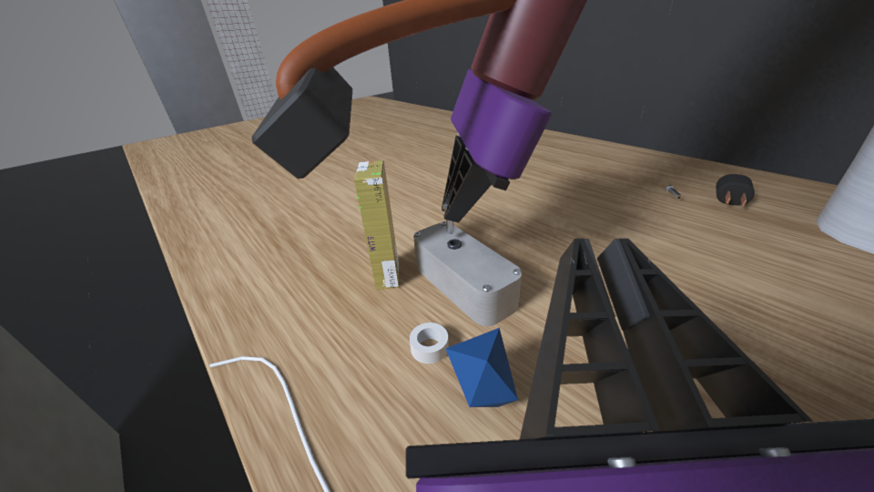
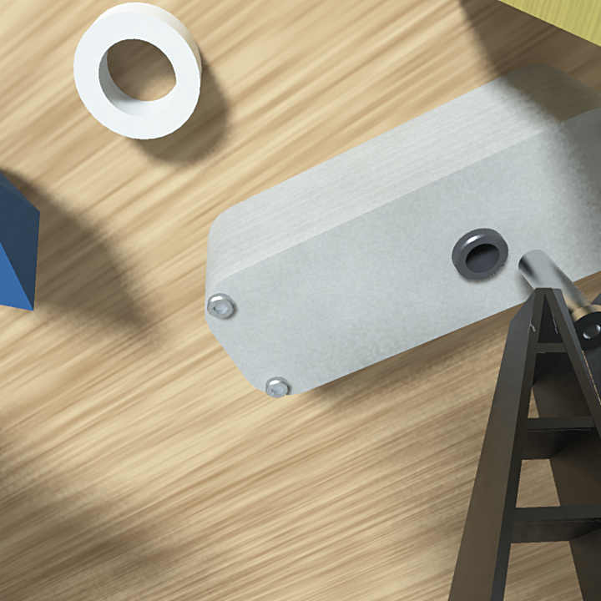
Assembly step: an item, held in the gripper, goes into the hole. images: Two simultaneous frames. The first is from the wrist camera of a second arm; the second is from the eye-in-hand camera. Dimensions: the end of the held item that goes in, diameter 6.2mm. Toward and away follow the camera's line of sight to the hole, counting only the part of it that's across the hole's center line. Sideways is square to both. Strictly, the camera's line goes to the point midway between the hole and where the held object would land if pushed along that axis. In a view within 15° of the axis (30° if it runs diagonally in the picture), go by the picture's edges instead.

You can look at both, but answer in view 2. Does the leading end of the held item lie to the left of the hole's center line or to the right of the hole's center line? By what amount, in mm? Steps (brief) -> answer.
Tip at (533, 262), hole at (482, 258)
Gap along the axis ≈ 4.6 mm
Pushed straight in, it lands at (524, 251)
Its miss has a component of 37.7 px to the right
Scale that way ≈ 4.97 px/mm
Offset = 37.7 / 4.97 = 7.6 mm
=> right, 7.6 mm
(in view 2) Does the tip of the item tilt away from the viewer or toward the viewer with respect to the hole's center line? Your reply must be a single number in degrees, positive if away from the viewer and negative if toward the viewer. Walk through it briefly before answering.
If it were straight, the item would be seen about 41° from end-on
It's seen about 39° from end-on
Its rear end leans 41 - 39 = 2° toward the viewer, so its tip points away from the viewer
=> 2
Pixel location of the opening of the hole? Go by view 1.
(454, 242)
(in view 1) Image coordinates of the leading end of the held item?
(450, 232)
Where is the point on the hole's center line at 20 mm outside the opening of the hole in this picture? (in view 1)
(453, 220)
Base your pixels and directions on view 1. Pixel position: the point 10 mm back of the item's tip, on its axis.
(449, 221)
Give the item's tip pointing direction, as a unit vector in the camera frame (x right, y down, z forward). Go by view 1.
[0.09, 0.82, 0.57]
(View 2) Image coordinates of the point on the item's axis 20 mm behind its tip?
(580, 317)
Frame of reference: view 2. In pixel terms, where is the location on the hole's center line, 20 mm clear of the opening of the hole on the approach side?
(520, 314)
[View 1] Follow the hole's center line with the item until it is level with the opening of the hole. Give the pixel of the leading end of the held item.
(450, 236)
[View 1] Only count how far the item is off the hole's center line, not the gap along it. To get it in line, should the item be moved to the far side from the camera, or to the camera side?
To the camera side, 8.5 mm.
